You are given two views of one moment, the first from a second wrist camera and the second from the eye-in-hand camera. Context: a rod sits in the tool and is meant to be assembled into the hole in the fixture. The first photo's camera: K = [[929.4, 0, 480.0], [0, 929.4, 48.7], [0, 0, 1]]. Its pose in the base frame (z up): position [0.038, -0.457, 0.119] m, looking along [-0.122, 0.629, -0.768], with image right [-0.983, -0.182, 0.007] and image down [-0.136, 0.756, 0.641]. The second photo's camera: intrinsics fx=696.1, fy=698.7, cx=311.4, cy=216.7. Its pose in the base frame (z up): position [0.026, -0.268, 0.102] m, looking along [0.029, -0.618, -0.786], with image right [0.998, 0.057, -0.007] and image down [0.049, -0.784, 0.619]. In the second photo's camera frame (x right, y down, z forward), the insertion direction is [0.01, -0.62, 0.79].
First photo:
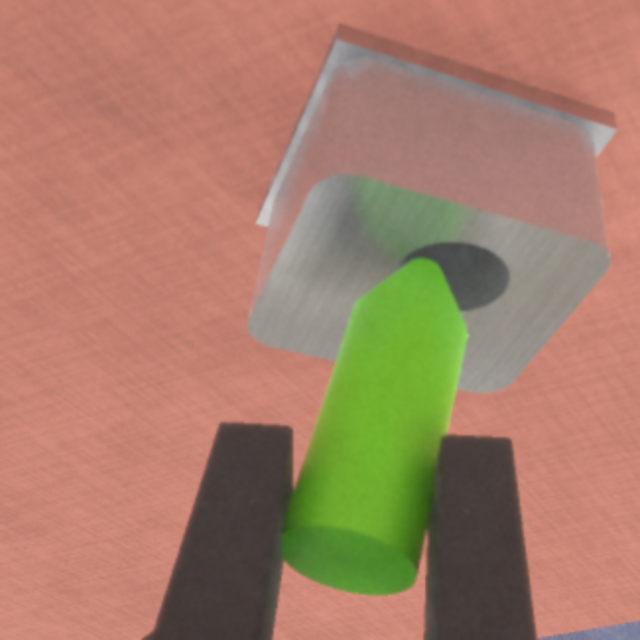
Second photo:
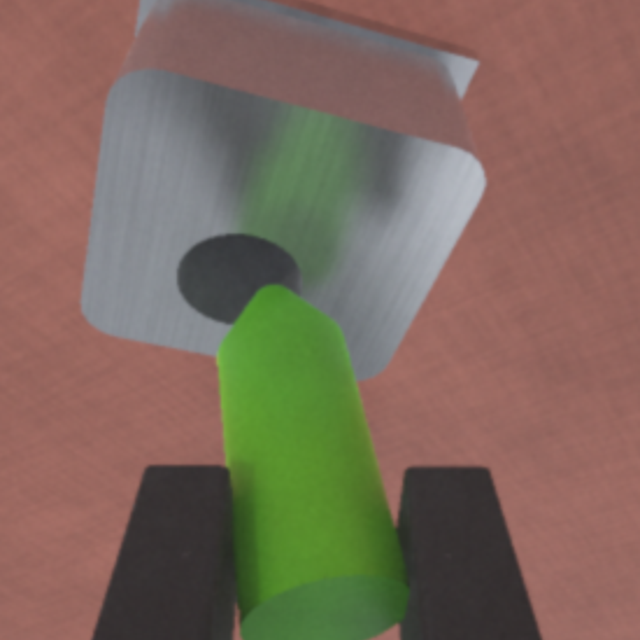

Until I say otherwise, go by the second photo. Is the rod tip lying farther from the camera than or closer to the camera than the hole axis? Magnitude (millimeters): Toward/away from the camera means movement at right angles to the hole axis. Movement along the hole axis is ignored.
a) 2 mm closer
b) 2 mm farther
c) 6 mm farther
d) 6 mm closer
b

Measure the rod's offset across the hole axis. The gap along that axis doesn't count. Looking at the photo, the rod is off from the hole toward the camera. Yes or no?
No

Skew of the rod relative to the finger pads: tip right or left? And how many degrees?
10° left

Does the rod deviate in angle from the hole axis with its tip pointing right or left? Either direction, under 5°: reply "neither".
Left

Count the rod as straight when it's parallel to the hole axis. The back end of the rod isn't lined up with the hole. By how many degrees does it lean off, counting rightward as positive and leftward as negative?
+10°

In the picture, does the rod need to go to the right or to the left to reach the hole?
It needs to go to the left.
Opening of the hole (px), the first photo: [452, 278]
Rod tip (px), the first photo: [424, 269]
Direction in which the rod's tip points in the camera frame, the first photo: [0.16, -0.61, 0.78]
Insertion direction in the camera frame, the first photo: [-0.01, -0.64, 0.77]
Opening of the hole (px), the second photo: [239, 282]
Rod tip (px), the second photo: [272, 297]
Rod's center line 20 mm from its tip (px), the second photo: [292, 413]
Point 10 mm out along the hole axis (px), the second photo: [233, 334]
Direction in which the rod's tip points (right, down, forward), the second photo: [-0.17, -0.62, 0.77]
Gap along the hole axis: 1 mm
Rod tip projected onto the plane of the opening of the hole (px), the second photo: [272, 294]
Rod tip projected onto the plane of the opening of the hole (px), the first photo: [424, 266]

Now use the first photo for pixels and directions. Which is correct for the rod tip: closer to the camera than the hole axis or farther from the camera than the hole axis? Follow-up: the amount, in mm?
3 mm closer

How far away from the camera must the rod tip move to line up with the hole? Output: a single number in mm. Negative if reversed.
3
